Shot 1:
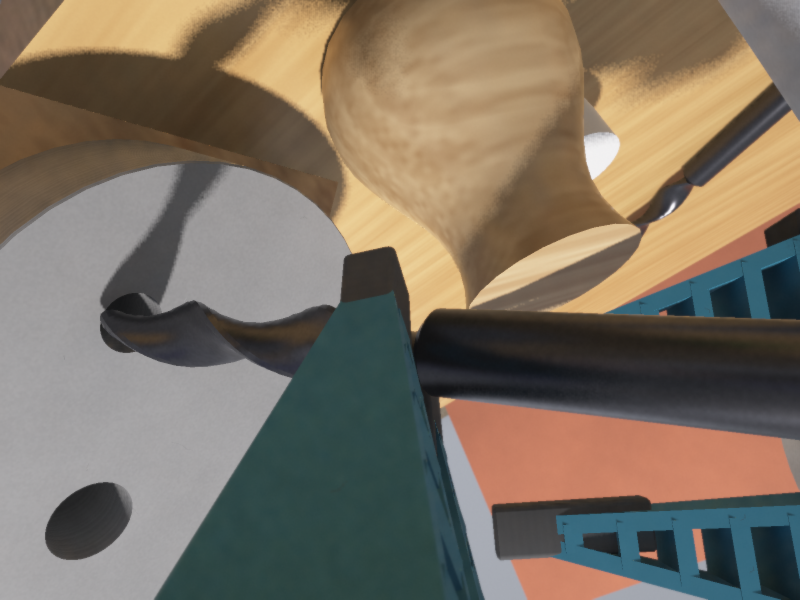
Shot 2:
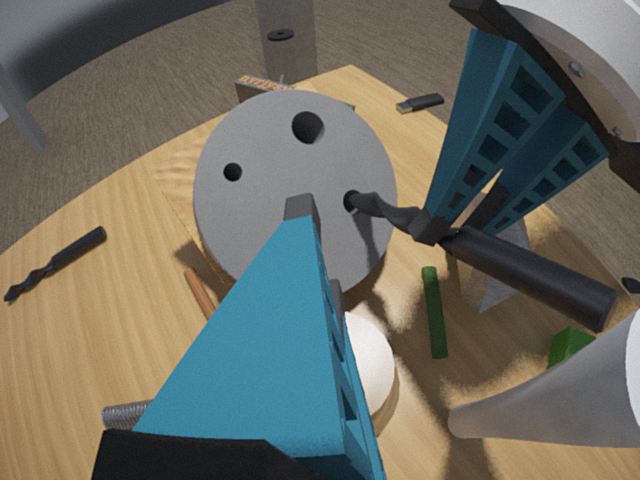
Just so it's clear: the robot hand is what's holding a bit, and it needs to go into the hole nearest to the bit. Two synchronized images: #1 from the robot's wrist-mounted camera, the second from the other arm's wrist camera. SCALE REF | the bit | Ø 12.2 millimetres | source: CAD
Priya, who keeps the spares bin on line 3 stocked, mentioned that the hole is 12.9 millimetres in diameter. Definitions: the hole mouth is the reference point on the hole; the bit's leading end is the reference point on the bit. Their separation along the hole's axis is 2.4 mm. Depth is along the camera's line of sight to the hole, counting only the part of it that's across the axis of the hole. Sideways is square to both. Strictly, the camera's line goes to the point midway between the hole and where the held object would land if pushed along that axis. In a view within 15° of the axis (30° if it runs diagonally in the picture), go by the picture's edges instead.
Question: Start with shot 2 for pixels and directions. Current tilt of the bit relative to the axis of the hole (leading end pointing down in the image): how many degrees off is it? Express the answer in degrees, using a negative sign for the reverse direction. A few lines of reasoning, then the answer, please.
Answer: Leading end at x=359, y=198
50 mm back along its center line: x=424, y=225
If it were straight, that would be at x=423, y=184
The difference has a component of 39.9 px down in the image
At about 2.59 px/mm, that's 39.9 / 2.59 = 15.4 mm
Its rear end leans asin(15.4 / 50) = 18° that way, so its leading end points up in the image
Answer: -18

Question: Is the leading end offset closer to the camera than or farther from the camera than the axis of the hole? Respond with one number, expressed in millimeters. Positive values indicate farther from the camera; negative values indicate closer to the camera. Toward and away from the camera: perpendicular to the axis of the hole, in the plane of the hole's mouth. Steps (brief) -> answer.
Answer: Shot 2: leading end at x=359, y=198, hole at x=353, y=201
Shot 1: leading end at x=125, y=328, hole at x=132, y=323
Let g be the gap along the axis, d the offset away from shot 2's camera, and s the offset downward in shot 2
s ≈ -1.3 mm
In shot 2 it looks 3.0 mm out along the axis: 0.5 g + 0.87 d + 0.01 s = 3.0
In shot 1 it looks -0.4 mm out along the axis: 0.52 g - 0.84 d - 0.14 s = -0.4
Solving: g = 2.3 mm, d = 2.1 mm
Answer: 2.1

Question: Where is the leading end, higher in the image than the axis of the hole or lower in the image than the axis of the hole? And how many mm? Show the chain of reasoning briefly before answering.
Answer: Leading end at x=359, y=198, hole at x=353, y=201
Gap along the axis ≈ 2.4 mm
Pushed straight in, it lands at x=356, y=198
Its miss has a component of 2.5 px up in the image
Scale that way ≈ 1.93 px/mm
Offset = 2.5 / 1.93 = 1.3 mm
Answer: 1.3 mm higher
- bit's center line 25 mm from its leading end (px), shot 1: x=211, y=335
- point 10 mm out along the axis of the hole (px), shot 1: x=155, y=339
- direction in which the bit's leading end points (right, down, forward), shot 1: [-0.84, -0.03, 0.54]
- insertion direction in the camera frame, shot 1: [-0.71, -0.29, 0.64]
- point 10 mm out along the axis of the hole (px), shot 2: x=363, y=199
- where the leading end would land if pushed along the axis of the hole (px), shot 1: x=120, y=324
